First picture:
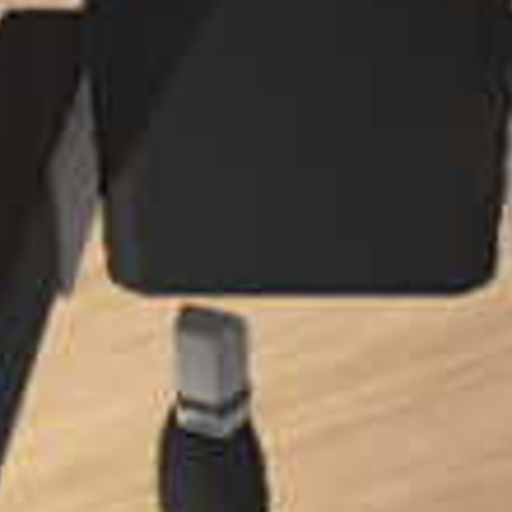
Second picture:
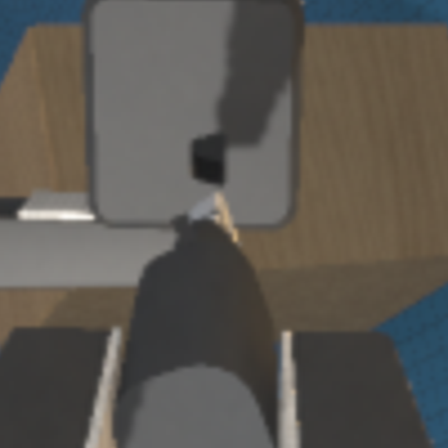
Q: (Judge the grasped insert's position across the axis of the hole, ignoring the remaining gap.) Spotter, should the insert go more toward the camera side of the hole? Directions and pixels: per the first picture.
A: Yes
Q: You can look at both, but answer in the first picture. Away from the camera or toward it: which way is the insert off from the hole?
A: away
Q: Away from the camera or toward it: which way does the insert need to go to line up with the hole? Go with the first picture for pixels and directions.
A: toward
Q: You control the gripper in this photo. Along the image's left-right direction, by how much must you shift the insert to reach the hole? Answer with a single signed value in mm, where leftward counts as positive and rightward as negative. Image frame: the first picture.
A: -3.8 mm
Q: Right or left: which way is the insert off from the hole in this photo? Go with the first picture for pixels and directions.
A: It's off to the left.
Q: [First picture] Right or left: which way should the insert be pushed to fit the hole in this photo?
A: It should be pushed to the right.
